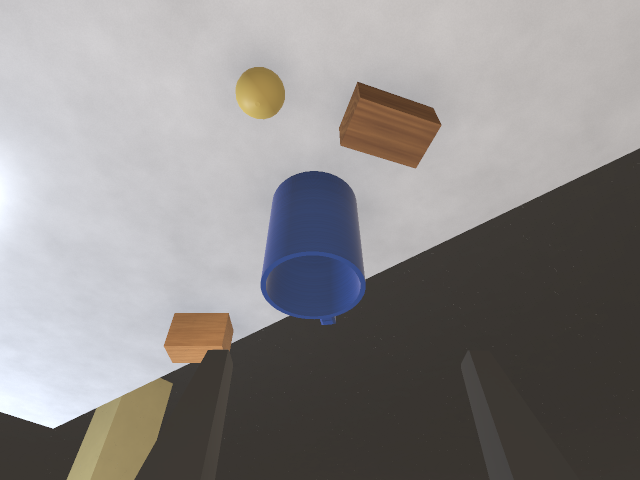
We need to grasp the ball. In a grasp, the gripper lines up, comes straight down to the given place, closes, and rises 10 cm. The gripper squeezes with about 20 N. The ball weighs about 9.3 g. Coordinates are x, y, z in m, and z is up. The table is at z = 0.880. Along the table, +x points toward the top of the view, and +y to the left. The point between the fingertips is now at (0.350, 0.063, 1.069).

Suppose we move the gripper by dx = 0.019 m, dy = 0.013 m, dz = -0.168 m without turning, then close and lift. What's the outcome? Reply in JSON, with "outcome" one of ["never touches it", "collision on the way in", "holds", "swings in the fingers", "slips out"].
{"outcome": "collision on the way in"}

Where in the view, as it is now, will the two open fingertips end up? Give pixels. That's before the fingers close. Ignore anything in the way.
(249, 94) and (377, 95)

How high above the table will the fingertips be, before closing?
0.021 m

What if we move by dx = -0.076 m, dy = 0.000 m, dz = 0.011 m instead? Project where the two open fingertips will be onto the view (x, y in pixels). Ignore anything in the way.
(253, 467) and (428, 467)

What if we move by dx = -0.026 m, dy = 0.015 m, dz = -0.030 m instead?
(217, 325) and (396, 325)

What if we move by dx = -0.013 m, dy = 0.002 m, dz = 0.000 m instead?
(230, 375) and (448, 376)

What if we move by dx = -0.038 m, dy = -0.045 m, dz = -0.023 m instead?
(354, 355) and (530, 356)
